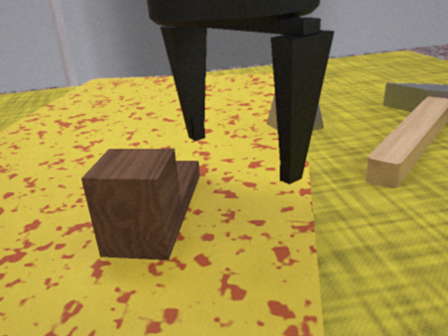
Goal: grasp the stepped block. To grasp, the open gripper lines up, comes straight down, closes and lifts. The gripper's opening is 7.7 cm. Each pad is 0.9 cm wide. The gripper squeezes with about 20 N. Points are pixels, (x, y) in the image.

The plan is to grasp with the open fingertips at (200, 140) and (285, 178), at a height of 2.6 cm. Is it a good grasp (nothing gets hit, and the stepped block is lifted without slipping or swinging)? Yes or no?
No
